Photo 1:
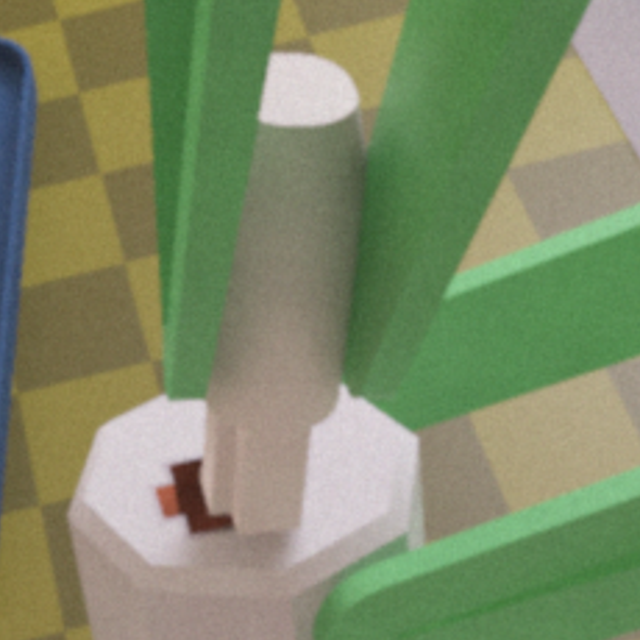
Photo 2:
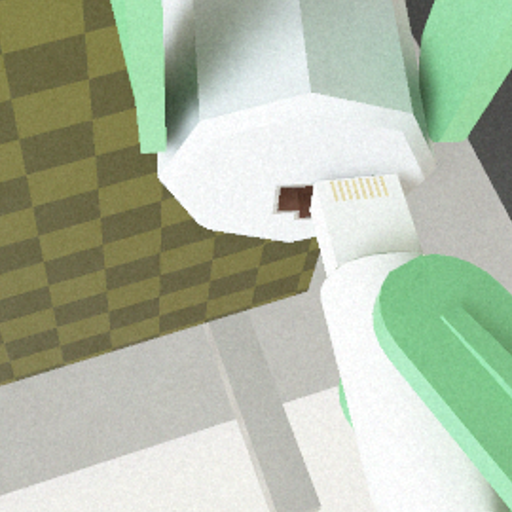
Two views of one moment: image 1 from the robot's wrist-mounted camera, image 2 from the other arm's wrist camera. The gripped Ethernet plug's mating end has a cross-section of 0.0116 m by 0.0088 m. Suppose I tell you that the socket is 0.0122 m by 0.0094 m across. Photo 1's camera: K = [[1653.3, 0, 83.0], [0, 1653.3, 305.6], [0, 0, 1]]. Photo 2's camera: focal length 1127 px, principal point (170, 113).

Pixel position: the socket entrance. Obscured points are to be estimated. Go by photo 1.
(211, 492)
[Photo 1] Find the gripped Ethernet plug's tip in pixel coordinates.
(257, 494)
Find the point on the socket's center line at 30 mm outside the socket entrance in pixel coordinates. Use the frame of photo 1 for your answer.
(176, 258)
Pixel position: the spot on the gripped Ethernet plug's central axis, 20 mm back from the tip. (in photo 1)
(269, 347)
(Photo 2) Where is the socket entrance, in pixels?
(320, 197)
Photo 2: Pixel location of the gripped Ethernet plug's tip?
(352, 191)
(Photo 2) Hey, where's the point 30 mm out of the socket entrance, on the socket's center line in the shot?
(346, 399)
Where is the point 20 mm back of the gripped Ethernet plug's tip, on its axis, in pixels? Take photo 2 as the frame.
(388, 312)
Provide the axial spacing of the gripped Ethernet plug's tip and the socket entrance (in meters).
0.001
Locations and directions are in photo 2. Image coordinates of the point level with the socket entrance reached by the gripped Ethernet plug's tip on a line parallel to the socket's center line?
(351, 181)
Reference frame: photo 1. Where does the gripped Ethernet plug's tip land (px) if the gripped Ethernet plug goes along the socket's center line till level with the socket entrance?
(258, 505)
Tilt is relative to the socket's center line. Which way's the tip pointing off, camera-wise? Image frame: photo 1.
Away from the camera.
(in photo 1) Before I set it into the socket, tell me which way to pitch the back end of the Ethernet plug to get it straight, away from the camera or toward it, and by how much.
Away from the camera by 4°
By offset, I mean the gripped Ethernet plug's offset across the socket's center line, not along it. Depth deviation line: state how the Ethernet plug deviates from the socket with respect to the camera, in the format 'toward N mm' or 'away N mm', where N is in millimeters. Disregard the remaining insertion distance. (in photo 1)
toward 3 mm
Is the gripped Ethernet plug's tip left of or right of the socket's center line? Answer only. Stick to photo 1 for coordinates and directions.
right
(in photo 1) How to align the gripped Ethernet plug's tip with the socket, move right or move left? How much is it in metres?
0.005 m left
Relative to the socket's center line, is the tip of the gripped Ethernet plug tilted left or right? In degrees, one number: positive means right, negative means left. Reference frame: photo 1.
-9
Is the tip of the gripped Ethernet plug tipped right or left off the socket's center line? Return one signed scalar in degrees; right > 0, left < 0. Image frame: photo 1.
-9
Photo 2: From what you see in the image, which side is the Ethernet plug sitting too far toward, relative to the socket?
The right
